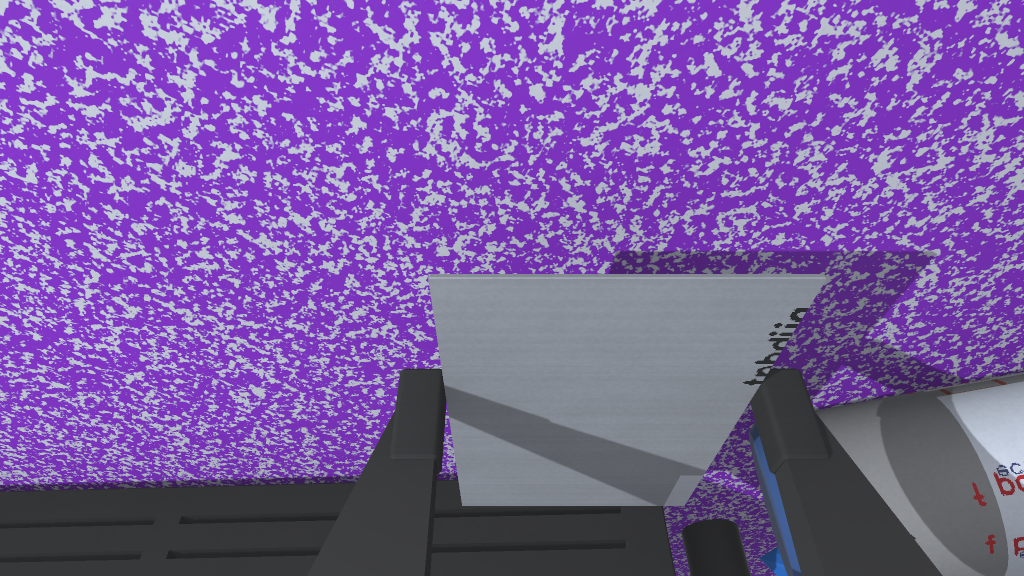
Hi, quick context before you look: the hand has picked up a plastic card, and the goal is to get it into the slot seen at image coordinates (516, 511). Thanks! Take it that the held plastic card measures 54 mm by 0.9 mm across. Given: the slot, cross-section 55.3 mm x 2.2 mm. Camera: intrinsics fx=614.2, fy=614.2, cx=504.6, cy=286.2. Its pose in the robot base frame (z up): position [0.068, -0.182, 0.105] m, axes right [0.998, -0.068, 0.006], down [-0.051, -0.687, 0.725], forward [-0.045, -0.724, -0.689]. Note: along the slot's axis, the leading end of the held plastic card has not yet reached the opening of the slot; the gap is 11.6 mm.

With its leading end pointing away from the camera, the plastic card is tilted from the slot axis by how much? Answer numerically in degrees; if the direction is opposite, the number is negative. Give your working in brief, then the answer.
Leading end at (573, 504)
50 mm back along its center line: (596, 404)
If it were straight, that would be at (582, 387)
The difference has a component of 16.0 px towards the camera
At about 4.64 px/mm, that's 16.0 / 4.64 = 3.4 mm
Its tail end leans asin(3.4 / 50) = 4° that way, so its leading end points away from the camera
Final answer: 4
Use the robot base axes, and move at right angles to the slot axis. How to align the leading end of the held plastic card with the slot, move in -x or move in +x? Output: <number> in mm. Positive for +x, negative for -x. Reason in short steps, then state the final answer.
Move right ≈ -14.2 mm, along [1.00, -0.02, 0.05]
Move away from the camera ≈ 2.8 mm, along [0.05, 0.00, -1.00]
x: -14.2 × 1.0 + 2.8 × 0.05 = -14.1 mm
Final answer: -14.1
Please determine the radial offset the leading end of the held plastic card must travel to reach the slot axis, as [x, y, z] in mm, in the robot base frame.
[-14.0, 0.3, -3.6]
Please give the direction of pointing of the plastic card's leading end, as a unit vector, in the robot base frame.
[-0.07, -1.00, -0.07]
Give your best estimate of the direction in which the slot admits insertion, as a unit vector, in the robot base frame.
[-0.02, -1.00, 0.00]
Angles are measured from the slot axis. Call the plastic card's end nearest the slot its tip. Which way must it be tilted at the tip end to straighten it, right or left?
right
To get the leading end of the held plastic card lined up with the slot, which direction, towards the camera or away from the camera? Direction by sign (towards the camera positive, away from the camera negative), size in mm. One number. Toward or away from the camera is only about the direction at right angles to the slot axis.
-2.8
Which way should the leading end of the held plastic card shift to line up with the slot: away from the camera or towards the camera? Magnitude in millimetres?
Away, 2.8 mm
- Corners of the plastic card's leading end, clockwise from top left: (468, 502), (677, 502), (678, 506), (467, 506)
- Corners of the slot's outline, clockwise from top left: (413, 510), (621, 505), (622, 513), (412, 518)
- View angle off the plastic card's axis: 21 degrees
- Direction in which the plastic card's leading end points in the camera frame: [0.00, 0.64, 0.77]
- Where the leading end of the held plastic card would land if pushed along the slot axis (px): (571, 523)
